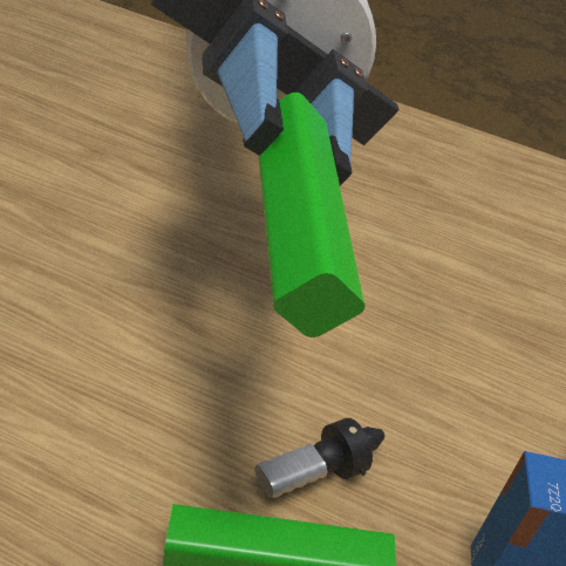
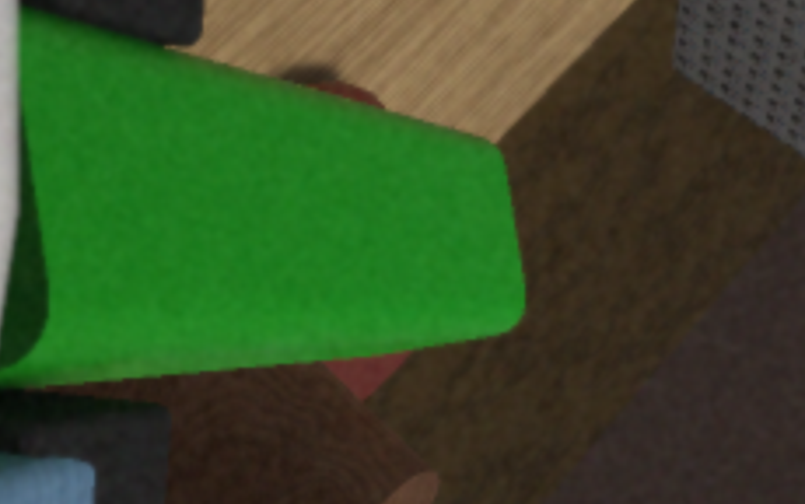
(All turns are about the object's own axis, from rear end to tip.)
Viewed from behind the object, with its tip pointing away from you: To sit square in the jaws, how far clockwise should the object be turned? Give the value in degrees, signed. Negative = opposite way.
14

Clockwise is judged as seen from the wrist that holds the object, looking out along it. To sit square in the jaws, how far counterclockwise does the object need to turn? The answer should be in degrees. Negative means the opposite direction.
-14

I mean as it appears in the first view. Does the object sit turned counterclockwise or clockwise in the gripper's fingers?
clockwise

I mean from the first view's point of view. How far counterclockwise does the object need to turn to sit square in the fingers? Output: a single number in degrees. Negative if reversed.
14
